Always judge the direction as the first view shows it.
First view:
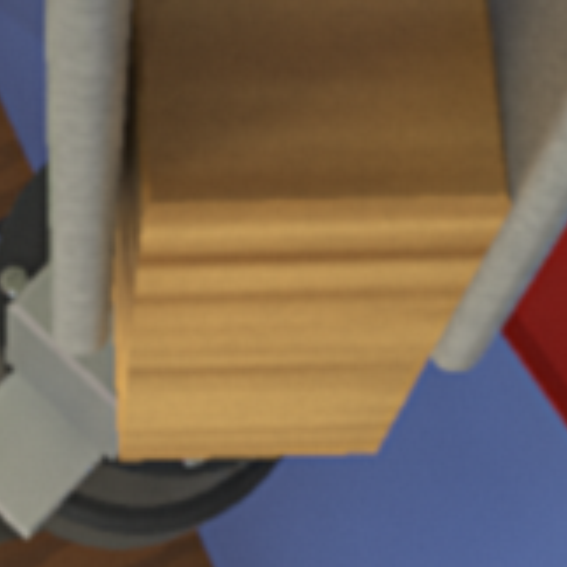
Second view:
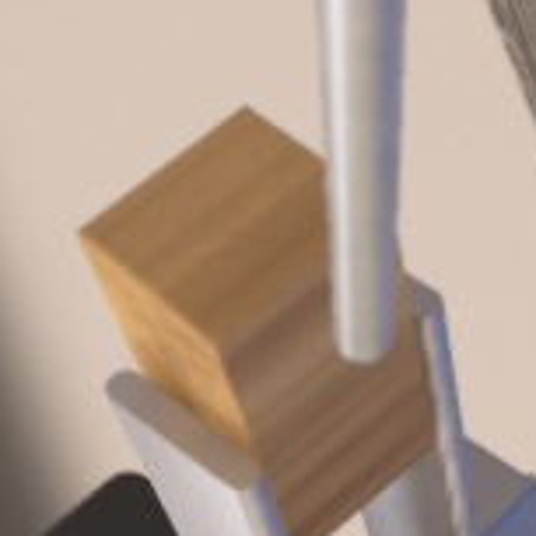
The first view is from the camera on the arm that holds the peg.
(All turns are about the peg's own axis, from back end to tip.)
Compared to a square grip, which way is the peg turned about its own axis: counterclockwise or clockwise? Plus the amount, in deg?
4° counterclockwise
